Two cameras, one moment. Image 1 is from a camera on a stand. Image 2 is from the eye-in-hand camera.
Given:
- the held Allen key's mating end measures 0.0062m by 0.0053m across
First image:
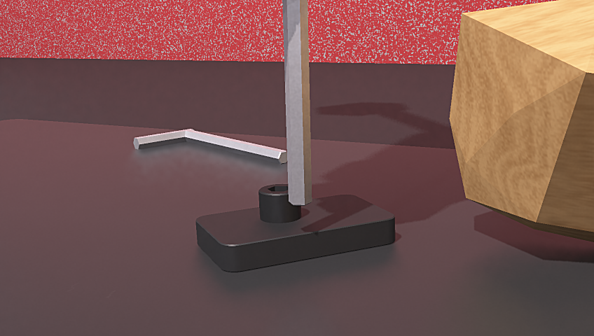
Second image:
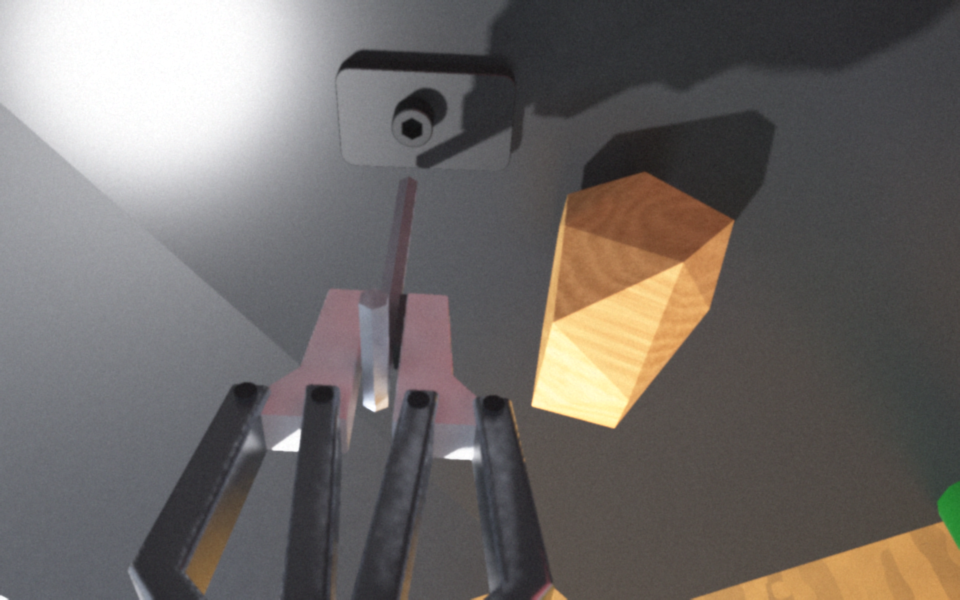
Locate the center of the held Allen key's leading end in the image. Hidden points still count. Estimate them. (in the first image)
x=300, y=202
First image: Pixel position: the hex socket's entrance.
x=279, y=188
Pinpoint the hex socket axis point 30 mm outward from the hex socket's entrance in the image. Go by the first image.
x=274, y=83
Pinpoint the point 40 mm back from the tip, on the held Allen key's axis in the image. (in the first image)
x=296, y=49
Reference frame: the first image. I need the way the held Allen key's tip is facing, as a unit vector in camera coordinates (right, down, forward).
[0.03, 0.96, 0.29]
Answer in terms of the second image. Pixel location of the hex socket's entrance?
x=412, y=128
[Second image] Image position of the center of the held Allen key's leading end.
x=408, y=184
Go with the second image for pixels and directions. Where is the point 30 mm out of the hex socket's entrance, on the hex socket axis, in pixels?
x=403, y=181
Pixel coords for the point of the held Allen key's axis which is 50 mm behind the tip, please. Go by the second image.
x=390, y=297
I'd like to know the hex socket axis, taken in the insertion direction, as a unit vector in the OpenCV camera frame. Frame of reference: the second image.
[0.00, -0.63, 0.78]
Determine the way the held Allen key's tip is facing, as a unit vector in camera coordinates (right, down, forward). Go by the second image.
[0.02, -0.68, 0.73]
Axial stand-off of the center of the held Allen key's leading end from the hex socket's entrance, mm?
0 mm
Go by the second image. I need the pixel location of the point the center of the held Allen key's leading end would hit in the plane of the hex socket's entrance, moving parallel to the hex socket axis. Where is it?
x=408, y=183
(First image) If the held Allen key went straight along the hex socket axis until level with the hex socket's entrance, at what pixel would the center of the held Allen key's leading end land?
x=300, y=203
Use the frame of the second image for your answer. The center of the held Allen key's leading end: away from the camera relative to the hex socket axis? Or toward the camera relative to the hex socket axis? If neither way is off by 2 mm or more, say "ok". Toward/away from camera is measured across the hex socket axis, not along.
away
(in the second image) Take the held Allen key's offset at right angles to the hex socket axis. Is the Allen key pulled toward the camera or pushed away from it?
pushed
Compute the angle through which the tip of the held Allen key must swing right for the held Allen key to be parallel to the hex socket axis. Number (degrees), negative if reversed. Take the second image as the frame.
0
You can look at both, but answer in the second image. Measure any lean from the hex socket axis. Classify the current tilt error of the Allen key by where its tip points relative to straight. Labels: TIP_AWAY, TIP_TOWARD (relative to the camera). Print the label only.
TIP_TOWARD
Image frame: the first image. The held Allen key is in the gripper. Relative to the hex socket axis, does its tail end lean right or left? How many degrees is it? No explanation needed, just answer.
right, 1°
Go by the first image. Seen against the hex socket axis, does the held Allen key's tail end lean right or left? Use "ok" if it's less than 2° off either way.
ok
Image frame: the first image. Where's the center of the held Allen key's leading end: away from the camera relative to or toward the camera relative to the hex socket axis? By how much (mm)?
toward, 17 mm
